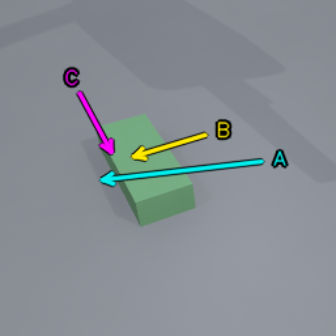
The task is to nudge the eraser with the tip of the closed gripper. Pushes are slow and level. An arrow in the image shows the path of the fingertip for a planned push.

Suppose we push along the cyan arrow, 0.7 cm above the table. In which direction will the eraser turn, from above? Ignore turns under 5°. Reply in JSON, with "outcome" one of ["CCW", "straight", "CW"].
{"outcome": "CW"}
